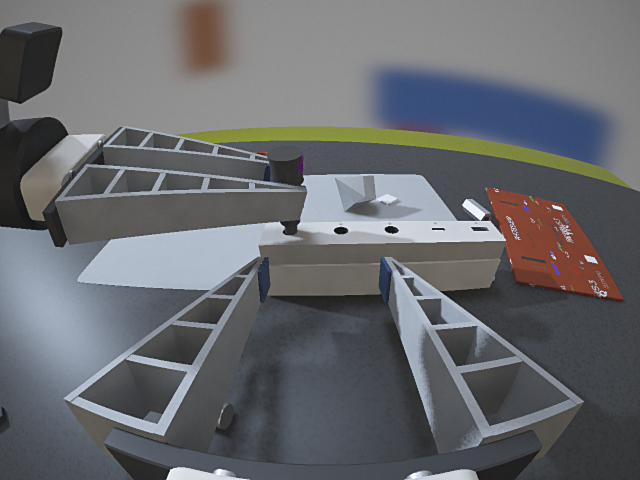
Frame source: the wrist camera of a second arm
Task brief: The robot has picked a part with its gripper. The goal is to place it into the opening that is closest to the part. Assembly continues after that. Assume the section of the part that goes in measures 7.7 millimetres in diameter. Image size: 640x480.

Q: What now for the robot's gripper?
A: Tilt the part's top 9° away from the viewer, pivoting on its lower end. Shift the part 0.9 mm to the left and 1.0 mm away from the viewer. Then slide it straight in.

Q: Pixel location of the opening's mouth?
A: [289, 231]

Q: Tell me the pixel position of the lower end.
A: [291, 231]

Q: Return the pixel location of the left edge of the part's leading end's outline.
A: [284, 231]

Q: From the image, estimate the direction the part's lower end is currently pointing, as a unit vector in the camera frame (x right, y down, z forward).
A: [0.00, 0.73, 0.68]

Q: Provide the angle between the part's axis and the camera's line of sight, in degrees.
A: 49

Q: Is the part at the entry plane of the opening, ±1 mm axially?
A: Yes

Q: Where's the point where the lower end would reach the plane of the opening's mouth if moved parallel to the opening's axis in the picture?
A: [291, 232]
